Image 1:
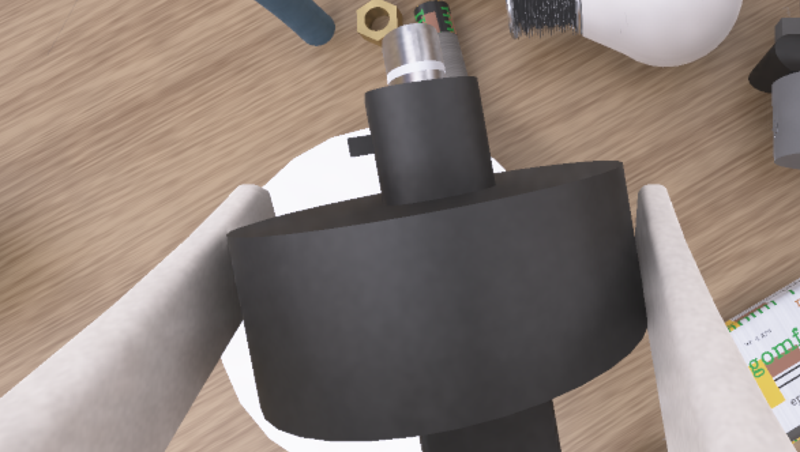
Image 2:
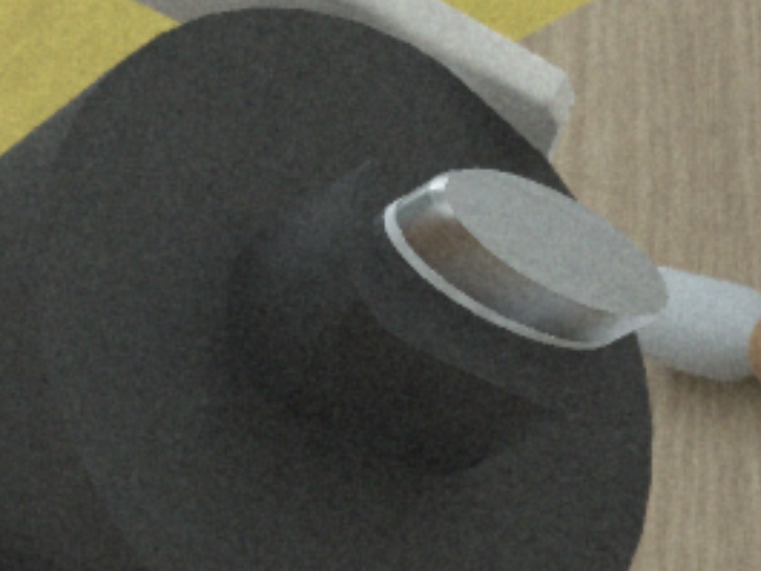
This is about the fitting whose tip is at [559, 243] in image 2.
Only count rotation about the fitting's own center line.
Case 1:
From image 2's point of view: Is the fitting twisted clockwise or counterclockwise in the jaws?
counterclockwise

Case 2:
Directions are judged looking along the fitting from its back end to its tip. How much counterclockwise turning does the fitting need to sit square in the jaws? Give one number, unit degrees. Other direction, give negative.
18

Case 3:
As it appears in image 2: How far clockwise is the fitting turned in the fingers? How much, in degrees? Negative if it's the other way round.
-18

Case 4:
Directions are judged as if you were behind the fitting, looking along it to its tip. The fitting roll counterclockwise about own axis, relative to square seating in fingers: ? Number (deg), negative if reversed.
-18
